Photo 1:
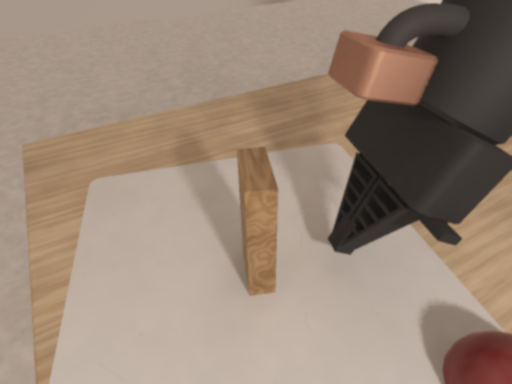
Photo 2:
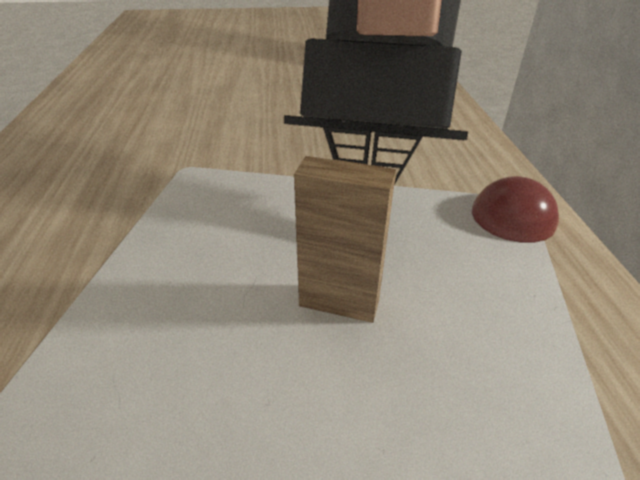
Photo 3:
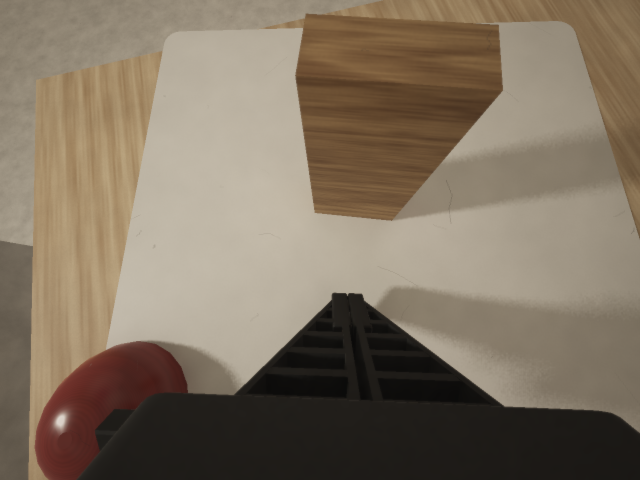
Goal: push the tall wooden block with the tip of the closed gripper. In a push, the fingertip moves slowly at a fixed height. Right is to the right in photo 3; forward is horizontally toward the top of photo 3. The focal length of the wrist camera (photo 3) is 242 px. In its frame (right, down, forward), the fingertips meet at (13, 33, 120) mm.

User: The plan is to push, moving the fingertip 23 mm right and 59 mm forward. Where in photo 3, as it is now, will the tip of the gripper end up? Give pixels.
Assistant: (386, 195)

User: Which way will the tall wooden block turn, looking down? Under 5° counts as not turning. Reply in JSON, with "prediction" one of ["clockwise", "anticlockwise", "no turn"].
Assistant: {"prediction": "anticlockwise"}

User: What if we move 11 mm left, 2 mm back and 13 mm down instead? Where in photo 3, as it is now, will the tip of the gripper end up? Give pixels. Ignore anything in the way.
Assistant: (325, 310)
